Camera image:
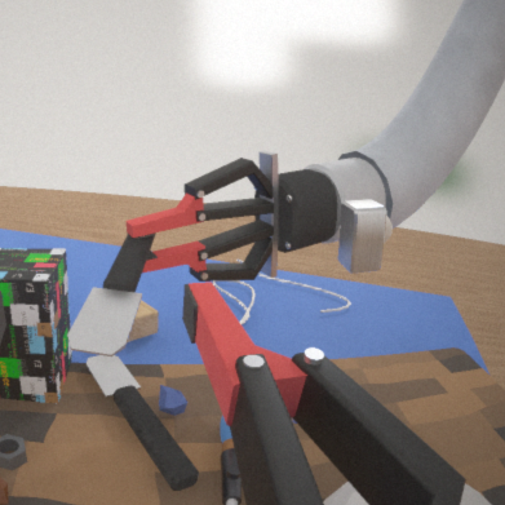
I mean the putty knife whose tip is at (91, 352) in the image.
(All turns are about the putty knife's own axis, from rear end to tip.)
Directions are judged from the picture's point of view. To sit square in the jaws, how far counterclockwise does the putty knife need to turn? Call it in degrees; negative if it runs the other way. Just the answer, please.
+8
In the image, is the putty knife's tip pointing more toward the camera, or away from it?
Toward
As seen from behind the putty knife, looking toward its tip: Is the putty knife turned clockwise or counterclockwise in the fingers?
Counterclockwise
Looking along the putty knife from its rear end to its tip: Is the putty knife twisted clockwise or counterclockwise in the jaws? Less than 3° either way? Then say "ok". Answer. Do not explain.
Counterclockwise
